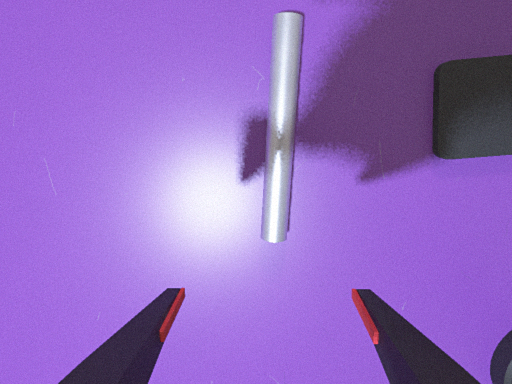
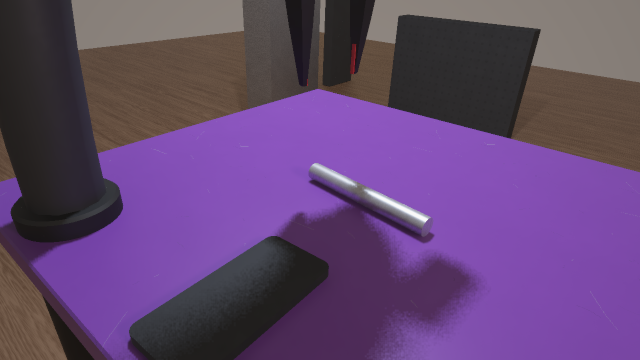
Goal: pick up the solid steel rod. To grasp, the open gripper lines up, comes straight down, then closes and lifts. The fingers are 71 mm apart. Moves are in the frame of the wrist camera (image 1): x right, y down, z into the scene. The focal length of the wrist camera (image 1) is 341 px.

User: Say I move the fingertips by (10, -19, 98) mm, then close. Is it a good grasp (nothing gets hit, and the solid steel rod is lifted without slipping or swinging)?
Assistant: No.

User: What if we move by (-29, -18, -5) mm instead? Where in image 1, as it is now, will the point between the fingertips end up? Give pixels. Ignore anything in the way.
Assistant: (197, 253)

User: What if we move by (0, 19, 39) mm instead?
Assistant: (265, 306)

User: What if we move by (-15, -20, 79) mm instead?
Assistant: (241, 227)
